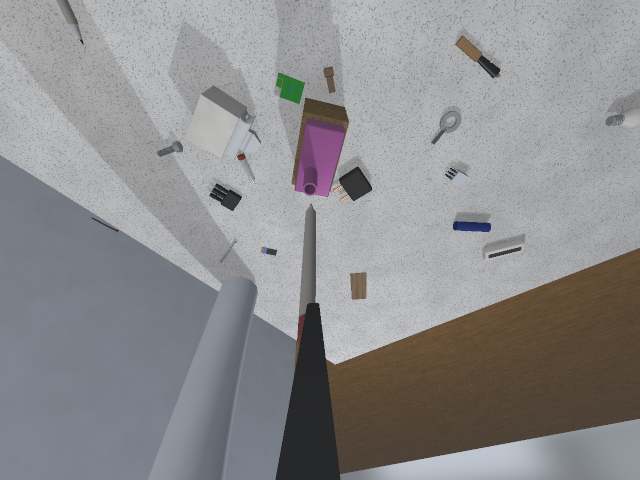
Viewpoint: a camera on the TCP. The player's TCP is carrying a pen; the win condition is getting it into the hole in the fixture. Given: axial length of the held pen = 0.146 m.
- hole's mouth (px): (310, 189)
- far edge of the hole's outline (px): (309, 194)
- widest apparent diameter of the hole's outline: 11 px
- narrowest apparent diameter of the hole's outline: 10 px
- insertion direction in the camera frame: [-0.01, -0.65, 0.76]
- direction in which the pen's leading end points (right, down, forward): [-0.01, -0.59, 0.81]
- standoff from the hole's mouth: 30.0 mm
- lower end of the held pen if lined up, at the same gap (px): (309, 205)
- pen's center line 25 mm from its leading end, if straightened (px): (310, 219)
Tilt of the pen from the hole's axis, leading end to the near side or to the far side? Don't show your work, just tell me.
far side
